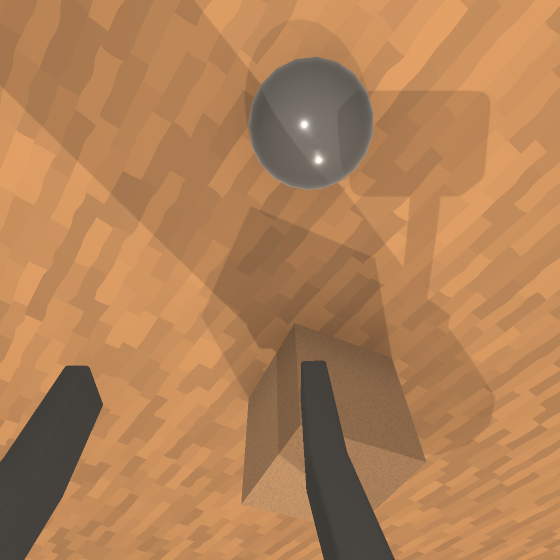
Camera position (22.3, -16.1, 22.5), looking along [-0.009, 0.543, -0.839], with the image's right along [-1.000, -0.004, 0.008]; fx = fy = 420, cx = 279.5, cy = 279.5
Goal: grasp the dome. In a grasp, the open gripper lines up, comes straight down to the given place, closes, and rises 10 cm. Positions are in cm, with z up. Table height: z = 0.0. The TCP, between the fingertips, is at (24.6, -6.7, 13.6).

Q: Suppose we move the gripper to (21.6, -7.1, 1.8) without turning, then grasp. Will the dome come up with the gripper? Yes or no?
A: No
